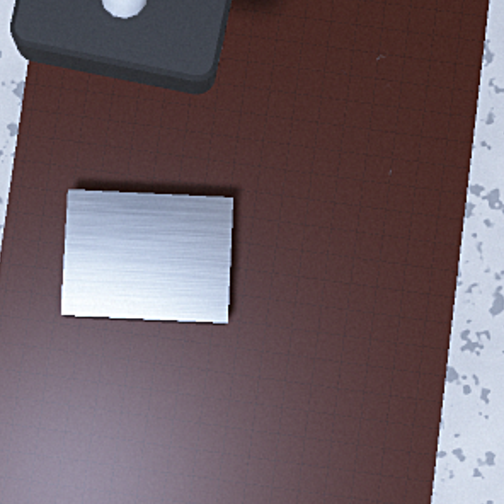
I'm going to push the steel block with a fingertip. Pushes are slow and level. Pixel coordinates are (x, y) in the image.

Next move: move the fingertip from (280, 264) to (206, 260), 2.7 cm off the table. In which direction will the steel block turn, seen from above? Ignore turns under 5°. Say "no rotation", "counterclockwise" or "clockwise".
no rotation
